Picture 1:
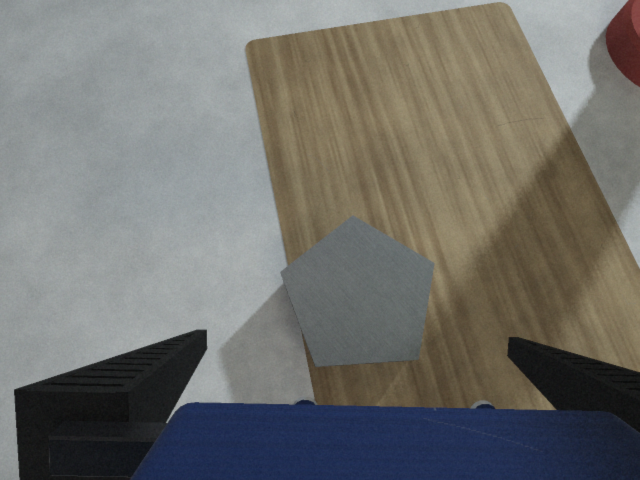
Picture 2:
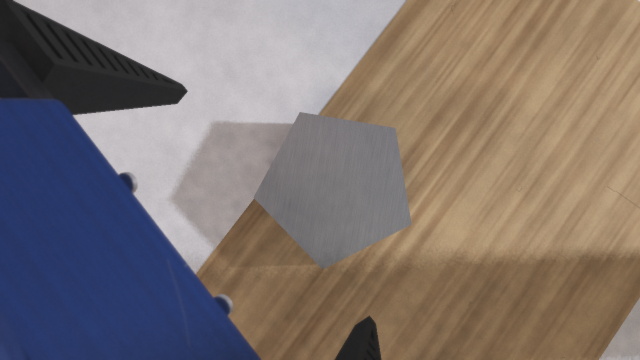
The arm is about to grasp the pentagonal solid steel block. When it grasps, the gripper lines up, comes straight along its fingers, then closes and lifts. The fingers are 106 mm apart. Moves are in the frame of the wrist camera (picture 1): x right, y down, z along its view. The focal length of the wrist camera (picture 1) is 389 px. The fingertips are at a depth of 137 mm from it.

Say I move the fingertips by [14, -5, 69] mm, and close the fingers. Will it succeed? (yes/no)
yes
